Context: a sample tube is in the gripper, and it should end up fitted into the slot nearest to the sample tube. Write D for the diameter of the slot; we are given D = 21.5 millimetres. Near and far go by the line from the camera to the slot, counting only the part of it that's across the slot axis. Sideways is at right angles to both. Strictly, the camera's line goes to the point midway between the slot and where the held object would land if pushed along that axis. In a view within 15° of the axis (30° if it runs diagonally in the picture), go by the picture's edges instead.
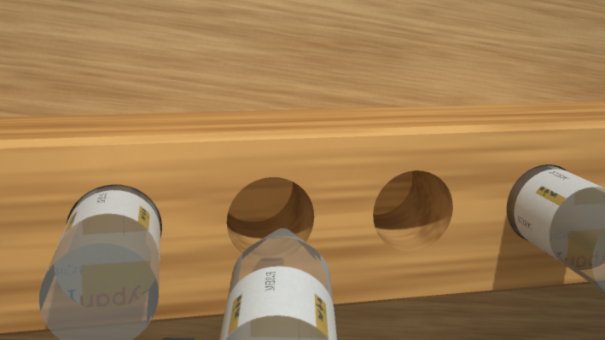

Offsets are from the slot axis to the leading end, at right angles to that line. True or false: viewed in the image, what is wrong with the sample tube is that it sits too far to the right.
True
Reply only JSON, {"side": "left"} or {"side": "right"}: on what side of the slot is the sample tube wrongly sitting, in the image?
{"side": "right"}
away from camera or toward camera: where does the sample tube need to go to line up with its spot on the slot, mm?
toward camera, 3.5 mm
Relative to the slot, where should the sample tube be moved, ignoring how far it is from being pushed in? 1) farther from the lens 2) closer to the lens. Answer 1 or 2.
2
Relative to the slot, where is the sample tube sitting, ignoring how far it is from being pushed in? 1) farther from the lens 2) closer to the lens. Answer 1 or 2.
1
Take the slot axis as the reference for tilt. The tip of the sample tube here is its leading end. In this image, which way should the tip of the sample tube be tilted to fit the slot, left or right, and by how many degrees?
Left, 13 degrees
